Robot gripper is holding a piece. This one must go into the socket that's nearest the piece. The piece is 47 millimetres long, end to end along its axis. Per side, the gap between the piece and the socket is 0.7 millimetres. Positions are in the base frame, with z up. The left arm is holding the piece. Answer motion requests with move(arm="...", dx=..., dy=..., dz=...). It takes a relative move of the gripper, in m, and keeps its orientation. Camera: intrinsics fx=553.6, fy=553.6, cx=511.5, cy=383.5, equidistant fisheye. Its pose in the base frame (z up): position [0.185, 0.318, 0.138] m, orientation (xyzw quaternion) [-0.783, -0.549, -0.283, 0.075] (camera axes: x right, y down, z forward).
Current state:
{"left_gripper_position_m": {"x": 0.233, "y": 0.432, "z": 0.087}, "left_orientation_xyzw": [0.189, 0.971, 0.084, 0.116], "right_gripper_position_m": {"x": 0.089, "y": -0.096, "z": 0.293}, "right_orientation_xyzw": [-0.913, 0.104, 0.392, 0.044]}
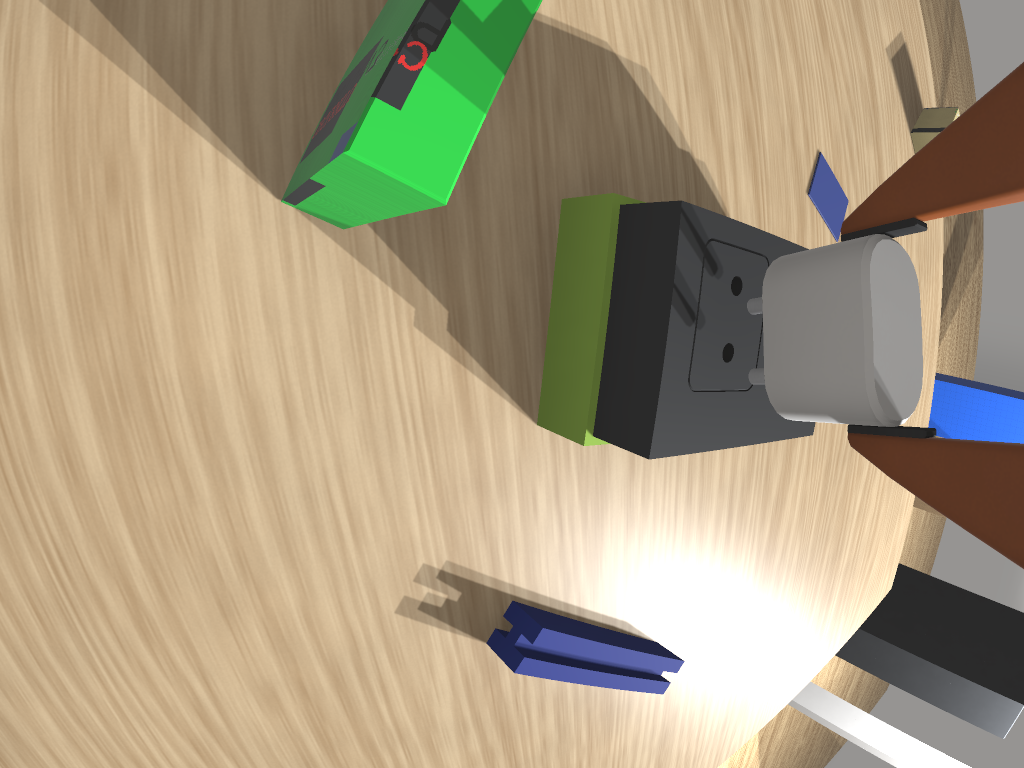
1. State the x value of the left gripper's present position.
0.233

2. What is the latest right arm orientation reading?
[-0.913, 0.104, 0.392, 0.044]

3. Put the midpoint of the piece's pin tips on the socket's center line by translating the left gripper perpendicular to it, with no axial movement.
move(arm="left", dx=-0.005, dy=0.002, dz=0.000)
